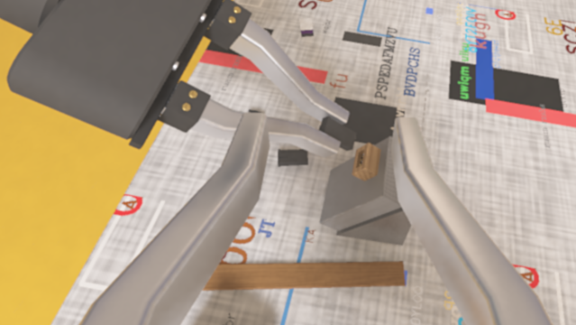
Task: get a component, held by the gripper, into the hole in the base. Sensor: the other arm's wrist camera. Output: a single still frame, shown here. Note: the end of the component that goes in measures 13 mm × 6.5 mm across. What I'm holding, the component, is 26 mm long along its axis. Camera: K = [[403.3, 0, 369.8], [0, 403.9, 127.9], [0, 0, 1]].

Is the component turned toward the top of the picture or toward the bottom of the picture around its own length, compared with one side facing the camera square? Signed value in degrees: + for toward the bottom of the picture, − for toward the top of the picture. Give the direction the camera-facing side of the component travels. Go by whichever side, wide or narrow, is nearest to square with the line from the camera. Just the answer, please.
-27
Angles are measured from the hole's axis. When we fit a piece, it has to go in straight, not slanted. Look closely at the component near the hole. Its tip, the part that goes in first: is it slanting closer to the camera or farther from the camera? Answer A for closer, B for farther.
B
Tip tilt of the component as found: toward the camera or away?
As found, the tip is tilted 7° away from the camera.
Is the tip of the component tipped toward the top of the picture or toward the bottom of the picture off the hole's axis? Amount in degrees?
0 degrees
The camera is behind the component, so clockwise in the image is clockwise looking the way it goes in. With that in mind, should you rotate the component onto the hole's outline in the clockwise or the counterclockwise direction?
Rotate it in the counterclockwise direction.
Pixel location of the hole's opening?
(360, 158)
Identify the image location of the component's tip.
(351, 142)
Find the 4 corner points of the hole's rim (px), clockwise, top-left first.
(358, 152), (364, 149), (361, 165), (355, 168)
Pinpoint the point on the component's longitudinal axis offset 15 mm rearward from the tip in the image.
(335, 133)
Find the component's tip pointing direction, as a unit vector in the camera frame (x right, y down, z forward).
[0.71, 0.42, 0.56]
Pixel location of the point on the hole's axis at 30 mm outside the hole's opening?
(325, 140)
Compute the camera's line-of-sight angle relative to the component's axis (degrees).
57 degrees
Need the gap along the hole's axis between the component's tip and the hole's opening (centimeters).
1.14 cm
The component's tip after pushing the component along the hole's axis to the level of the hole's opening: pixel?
(364, 149)
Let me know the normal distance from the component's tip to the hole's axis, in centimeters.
0.75 cm
